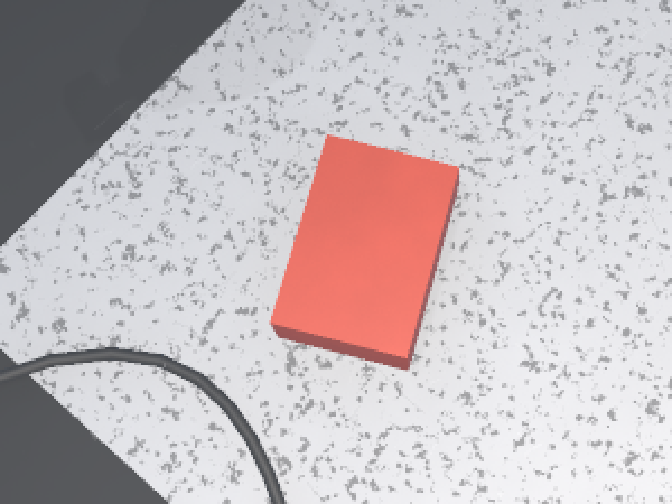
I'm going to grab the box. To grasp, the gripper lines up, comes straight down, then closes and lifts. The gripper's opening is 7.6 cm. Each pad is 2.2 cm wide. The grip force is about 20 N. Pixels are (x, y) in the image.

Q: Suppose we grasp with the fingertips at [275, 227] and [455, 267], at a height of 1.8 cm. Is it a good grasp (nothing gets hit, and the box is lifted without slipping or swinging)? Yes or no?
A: Yes
